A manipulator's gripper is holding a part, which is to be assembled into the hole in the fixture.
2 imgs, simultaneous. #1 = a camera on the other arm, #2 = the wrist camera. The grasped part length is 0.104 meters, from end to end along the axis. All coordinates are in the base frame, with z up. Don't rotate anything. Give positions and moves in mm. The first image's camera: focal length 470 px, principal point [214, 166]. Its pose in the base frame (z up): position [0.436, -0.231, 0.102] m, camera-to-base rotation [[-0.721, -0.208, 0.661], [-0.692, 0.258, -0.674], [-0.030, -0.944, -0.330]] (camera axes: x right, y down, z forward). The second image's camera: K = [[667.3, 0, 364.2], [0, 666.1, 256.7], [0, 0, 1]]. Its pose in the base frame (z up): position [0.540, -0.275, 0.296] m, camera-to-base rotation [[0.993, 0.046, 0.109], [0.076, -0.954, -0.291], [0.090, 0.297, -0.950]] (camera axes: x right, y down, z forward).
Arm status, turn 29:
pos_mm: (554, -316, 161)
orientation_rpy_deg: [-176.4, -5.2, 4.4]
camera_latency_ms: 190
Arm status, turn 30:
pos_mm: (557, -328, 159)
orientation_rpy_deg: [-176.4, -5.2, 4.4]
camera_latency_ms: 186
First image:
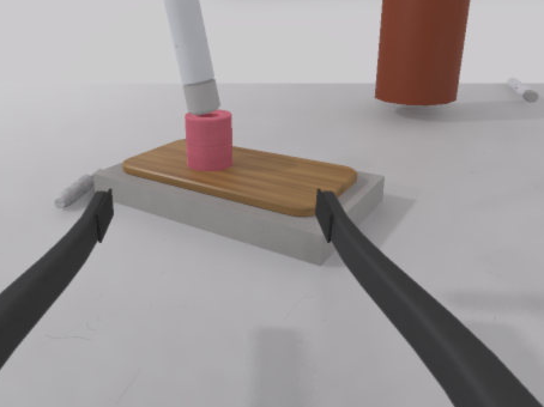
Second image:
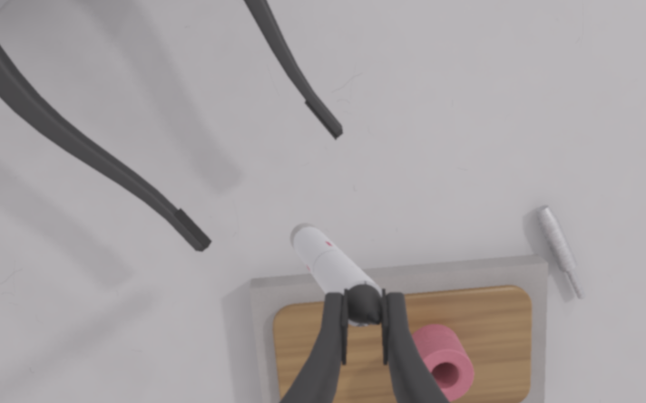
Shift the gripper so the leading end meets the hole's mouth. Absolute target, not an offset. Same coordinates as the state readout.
(619, -392, 137)
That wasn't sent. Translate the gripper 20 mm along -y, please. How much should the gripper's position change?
(0, -20, 0)
